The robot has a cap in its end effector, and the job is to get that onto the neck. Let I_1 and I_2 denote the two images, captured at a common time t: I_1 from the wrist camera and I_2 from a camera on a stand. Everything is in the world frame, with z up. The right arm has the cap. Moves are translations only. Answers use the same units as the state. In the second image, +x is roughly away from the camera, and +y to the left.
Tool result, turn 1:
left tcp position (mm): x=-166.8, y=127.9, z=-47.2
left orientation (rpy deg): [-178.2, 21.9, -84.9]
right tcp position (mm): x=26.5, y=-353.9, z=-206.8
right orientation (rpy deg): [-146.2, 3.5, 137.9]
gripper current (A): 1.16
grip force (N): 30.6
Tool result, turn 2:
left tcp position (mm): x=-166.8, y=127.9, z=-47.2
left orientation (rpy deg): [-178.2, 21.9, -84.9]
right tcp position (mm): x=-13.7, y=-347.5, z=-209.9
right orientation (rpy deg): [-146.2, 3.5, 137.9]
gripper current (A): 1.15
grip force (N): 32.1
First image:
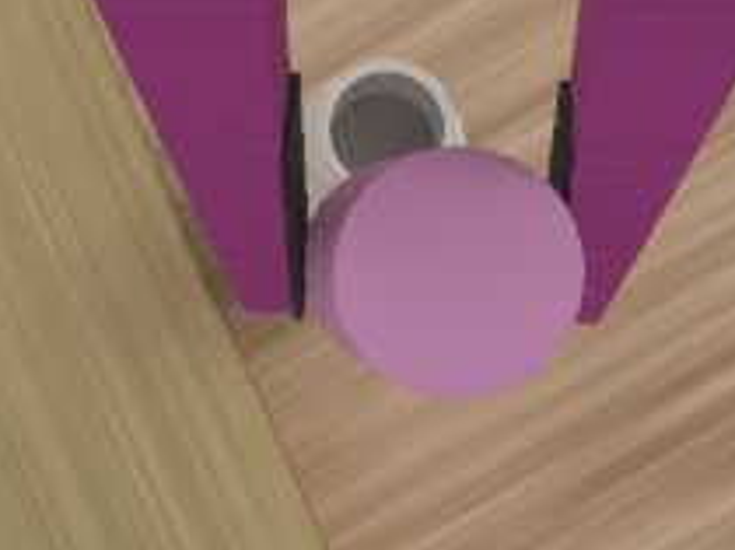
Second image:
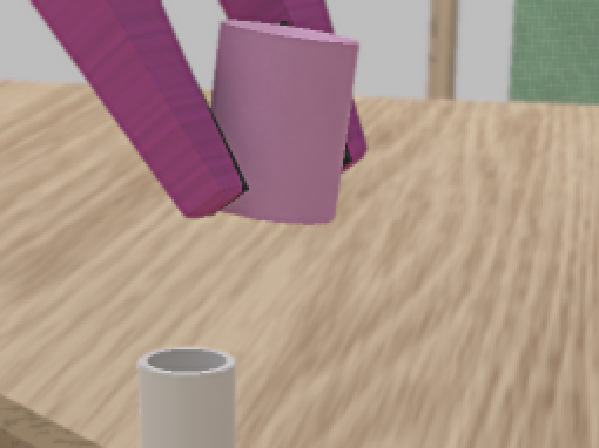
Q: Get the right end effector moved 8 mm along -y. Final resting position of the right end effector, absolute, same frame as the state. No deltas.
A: x=-13.7, y=-355.5, z=-209.9
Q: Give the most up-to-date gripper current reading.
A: 1.15 A
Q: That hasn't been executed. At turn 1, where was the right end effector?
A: x=26.5, y=-353.9, z=-206.8
